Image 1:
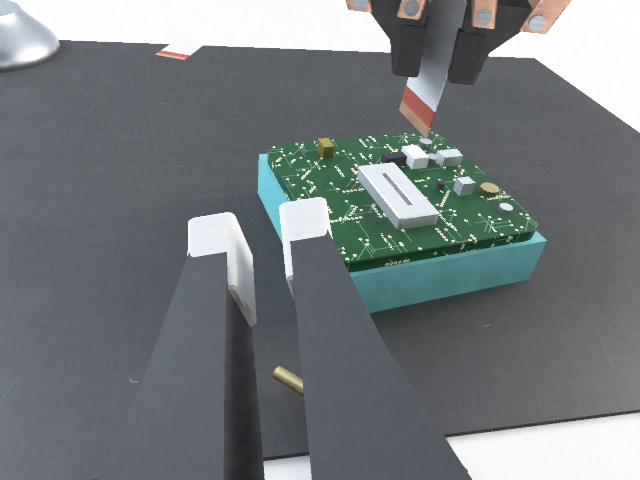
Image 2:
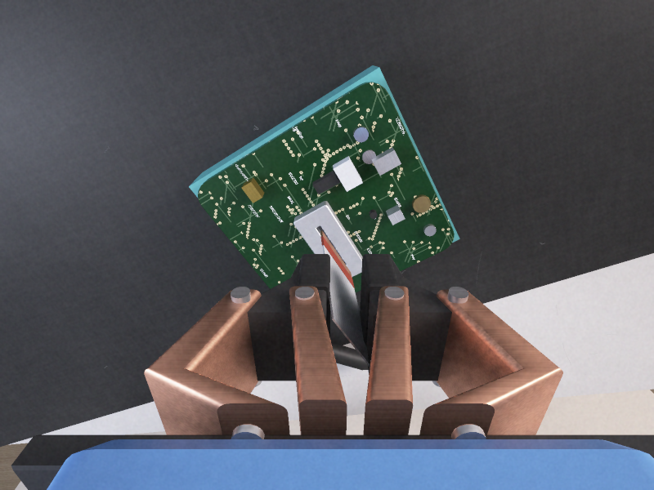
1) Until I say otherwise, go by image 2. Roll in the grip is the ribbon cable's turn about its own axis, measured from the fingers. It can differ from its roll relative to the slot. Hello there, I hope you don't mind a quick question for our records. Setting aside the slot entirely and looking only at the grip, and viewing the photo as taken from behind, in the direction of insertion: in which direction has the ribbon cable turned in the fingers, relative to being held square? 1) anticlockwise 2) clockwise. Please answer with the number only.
1
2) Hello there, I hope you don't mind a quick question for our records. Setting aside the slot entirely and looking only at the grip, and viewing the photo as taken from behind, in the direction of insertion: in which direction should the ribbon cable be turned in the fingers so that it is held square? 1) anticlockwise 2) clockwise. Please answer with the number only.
2
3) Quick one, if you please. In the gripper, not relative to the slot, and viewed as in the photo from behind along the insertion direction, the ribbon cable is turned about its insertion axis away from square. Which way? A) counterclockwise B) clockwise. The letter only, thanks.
A
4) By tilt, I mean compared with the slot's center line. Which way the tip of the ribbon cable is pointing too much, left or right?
It points too much to the left.
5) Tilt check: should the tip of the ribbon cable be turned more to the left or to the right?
right
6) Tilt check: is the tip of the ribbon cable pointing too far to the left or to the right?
left
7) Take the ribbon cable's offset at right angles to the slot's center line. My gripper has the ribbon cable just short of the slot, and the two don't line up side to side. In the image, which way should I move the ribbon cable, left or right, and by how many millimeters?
Left, 1.5 mm
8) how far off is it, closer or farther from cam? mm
closer, 10.1 mm
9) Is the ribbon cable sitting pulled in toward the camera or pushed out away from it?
Pulled in toward the camera, 10.1 mm.
